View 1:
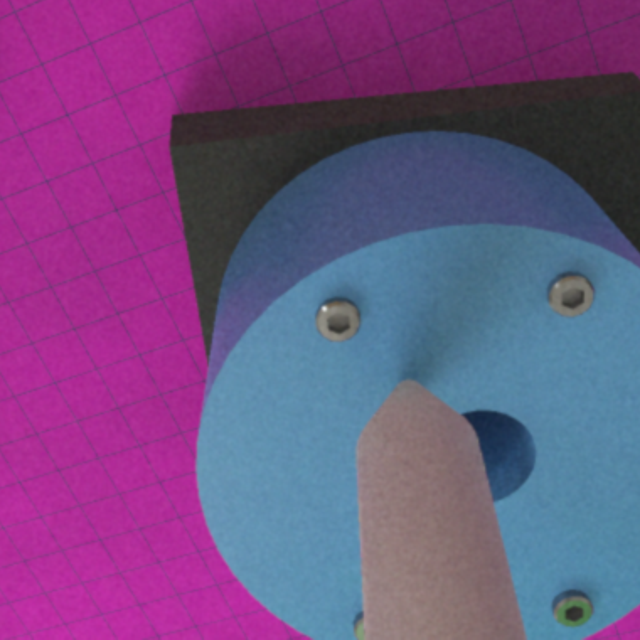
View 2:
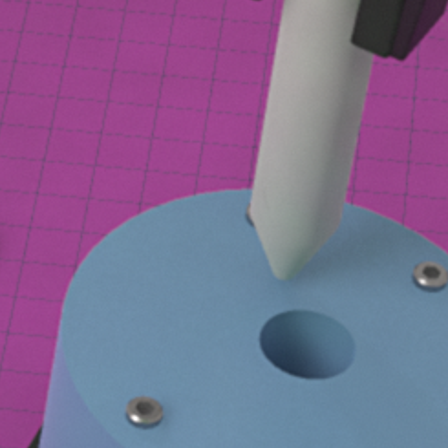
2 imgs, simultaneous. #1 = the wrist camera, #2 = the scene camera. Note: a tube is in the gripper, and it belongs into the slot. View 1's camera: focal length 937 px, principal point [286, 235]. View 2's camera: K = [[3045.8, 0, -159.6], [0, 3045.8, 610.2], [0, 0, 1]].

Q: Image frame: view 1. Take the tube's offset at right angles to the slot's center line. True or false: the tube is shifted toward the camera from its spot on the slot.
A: True

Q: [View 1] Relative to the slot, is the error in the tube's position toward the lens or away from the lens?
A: Toward the lens

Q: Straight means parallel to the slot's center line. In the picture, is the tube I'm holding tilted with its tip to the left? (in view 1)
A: No

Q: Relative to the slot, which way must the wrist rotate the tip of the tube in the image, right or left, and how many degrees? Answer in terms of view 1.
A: Left, 2 degrees

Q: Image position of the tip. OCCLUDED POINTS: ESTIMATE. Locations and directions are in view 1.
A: [408, 391]

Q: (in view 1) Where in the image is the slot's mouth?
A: [479, 458]

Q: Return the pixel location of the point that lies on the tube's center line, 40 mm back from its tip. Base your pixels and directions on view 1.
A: [439, 607]

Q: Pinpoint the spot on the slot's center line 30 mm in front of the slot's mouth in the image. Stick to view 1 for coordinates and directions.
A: [527, 611]

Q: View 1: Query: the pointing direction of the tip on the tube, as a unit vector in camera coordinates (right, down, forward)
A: [0.04, -0.40, 0.91]

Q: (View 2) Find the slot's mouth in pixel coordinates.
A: [307, 344]

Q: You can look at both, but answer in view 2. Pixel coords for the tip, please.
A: [284, 272]

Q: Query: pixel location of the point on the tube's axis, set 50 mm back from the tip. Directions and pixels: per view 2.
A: [325, 49]

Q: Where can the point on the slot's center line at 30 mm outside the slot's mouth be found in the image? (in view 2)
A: [340, 216]

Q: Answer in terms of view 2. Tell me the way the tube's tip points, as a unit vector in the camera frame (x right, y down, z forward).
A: [-0.02, 0.64, 0.77]

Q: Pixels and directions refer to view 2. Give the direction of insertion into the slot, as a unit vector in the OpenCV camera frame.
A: [-0.06, 0.64, 0.77]

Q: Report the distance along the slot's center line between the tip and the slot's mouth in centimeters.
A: 0.1 cm

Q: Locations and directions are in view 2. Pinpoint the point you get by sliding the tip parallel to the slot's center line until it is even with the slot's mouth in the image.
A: [283, 277]

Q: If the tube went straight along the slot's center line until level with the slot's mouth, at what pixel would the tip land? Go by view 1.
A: [407, 387]

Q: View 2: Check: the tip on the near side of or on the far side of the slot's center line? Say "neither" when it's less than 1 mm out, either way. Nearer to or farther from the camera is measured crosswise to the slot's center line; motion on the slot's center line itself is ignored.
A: Far side

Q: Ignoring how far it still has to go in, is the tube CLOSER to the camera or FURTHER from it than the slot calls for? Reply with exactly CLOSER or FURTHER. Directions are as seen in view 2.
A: FURTHER
